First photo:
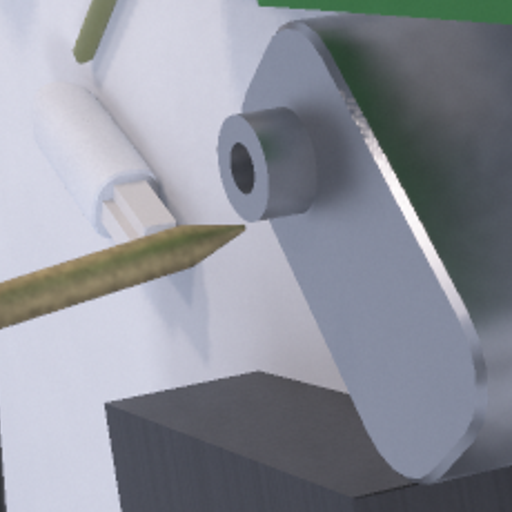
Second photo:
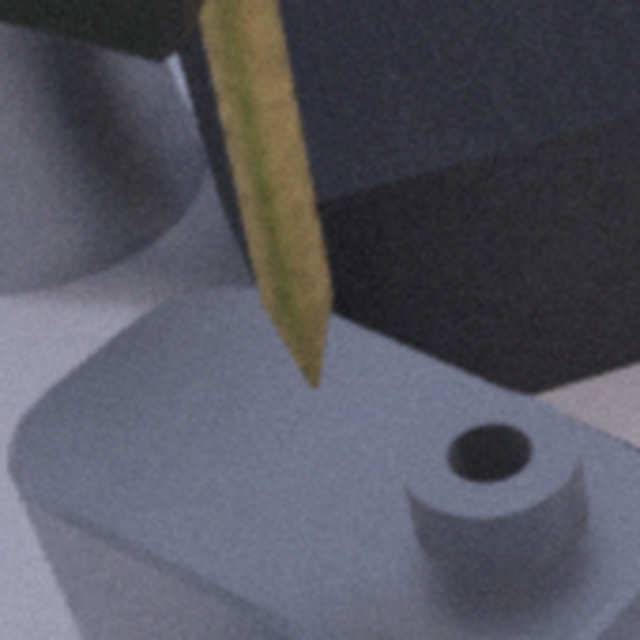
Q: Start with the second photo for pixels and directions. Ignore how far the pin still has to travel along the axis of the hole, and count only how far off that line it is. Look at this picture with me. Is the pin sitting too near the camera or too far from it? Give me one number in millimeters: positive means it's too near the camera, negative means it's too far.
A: -4.7 mm

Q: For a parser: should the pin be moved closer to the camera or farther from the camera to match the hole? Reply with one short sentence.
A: It should be moved closer to the camera.

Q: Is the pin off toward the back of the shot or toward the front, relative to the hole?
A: Toward the back

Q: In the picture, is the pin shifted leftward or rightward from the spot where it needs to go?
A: It's shifted leftward.

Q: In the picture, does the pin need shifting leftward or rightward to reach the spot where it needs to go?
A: It needs shifting rightward.

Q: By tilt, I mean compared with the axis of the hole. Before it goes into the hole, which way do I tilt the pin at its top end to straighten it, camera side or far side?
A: Camera side

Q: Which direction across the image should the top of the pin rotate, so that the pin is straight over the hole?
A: Left

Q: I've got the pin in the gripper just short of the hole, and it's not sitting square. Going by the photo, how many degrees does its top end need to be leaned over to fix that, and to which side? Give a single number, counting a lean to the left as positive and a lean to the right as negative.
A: 3°
